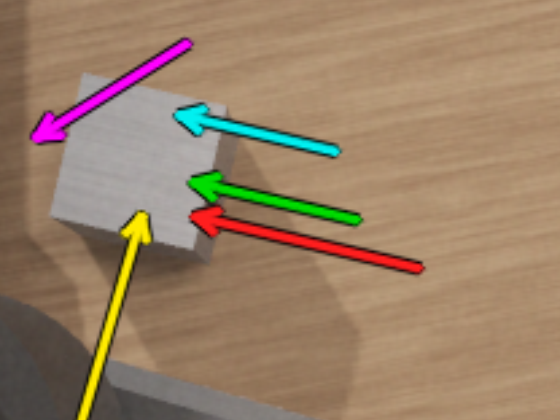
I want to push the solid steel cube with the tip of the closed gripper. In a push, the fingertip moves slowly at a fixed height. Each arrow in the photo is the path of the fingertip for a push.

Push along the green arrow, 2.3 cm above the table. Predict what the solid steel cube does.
It slides along with almost no turn.
